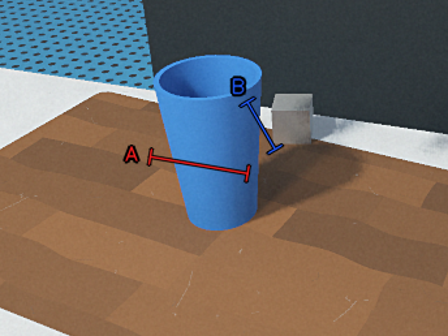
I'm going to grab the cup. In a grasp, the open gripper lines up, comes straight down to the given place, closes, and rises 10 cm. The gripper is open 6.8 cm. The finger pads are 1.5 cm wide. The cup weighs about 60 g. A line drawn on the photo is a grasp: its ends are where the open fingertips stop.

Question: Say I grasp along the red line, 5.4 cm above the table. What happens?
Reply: It slips out as the fingers close.
